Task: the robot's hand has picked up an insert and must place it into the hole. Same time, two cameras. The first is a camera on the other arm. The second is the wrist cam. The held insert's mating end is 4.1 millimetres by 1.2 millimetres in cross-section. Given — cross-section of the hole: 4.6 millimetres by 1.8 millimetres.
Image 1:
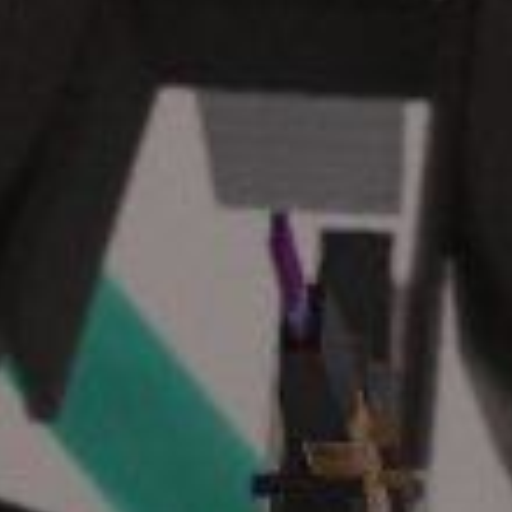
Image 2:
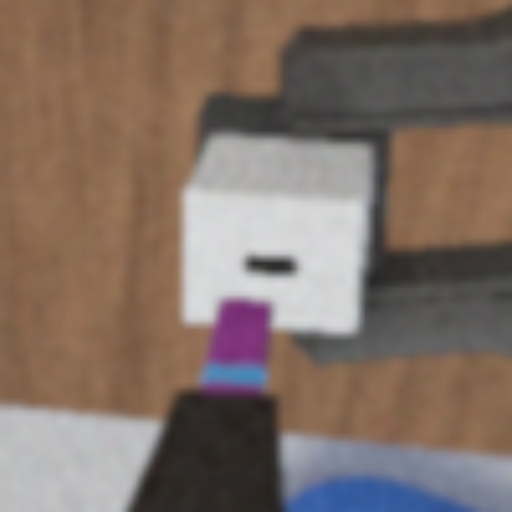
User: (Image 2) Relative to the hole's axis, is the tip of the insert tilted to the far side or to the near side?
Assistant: Near side
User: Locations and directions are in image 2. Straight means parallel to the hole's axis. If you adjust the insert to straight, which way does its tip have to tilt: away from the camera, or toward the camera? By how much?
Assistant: Away from the camera, 4 degrees
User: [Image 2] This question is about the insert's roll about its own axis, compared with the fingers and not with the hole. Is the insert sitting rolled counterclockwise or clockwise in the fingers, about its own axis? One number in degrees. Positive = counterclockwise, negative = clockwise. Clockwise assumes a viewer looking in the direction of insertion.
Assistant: 0
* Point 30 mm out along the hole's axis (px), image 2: (218, 446)
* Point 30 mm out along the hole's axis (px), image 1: (330, 313)
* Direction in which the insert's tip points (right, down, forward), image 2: [0.00, -0.60, 0.80]
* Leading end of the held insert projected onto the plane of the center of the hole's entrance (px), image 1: (263, 115)
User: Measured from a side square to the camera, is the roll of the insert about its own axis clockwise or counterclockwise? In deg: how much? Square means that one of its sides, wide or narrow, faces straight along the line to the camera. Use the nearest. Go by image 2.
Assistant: Counterclockwise, 8 deg
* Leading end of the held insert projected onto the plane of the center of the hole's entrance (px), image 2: (270, 225)
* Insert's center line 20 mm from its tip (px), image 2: (219, 466)
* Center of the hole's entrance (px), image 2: (270, 265)
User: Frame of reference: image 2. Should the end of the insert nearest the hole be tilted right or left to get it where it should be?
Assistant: right
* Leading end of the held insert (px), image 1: (277, 228)
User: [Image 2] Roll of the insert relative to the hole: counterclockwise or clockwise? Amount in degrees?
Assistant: 0 deg
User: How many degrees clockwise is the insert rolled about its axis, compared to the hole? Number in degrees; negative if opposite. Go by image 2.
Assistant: 0
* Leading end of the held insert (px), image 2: (246, 304)
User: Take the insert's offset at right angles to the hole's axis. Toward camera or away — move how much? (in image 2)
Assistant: 3 mm away from the camera.
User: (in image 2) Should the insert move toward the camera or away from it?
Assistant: away
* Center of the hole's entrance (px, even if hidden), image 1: (317, 119)
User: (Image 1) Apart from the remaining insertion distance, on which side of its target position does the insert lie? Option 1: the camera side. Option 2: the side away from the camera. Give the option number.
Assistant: 2
